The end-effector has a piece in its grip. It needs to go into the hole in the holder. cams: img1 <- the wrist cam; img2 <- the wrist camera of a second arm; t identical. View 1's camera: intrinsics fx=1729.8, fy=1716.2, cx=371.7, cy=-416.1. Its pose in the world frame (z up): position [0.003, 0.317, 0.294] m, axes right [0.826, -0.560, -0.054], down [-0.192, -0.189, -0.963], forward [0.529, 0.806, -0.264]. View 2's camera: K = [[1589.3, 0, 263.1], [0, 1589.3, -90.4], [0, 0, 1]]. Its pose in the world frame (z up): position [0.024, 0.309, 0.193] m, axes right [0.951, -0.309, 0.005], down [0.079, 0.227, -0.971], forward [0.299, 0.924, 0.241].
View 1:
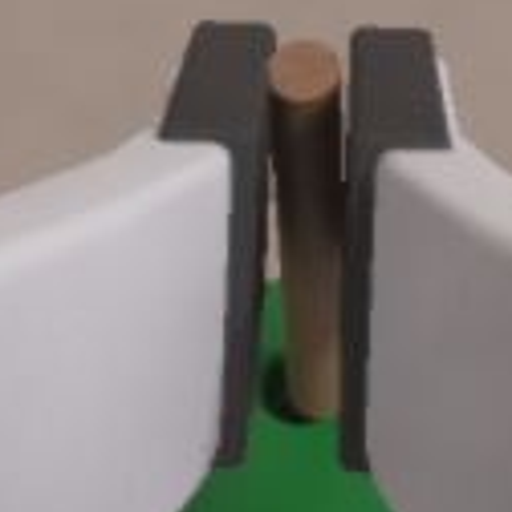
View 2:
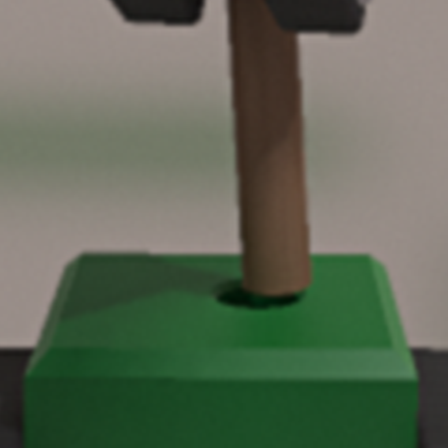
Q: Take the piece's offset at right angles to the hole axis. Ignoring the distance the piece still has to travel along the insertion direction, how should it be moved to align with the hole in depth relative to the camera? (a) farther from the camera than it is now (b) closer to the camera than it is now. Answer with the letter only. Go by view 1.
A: a

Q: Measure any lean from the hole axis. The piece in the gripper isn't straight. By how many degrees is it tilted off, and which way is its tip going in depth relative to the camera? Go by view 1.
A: 3°, tip away from the camera

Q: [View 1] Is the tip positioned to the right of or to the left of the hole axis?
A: Right

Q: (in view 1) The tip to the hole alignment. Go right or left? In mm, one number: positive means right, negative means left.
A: -1.7

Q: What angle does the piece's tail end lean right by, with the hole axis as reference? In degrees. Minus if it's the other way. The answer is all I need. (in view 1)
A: -3

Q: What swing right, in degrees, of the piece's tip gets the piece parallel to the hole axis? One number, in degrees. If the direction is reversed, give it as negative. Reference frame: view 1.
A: -3

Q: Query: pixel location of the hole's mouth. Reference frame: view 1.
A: (298, 385)

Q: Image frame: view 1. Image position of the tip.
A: (319, 388)

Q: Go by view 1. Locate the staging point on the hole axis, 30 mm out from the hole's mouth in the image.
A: (305, 147)

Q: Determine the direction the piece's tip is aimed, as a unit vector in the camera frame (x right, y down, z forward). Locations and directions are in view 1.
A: [0.01, 0.80, 0.59]

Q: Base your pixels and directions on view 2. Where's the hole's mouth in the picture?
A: (258, 292)

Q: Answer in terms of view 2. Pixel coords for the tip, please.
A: (277, 281)

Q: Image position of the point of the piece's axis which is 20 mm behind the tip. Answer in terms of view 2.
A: (262, 8)

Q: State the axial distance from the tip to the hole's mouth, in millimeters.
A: 1.3 mm

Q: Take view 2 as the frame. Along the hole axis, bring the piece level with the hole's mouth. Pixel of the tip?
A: (276, 299)

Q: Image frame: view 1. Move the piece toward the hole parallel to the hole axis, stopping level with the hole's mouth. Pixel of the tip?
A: (318, 397)
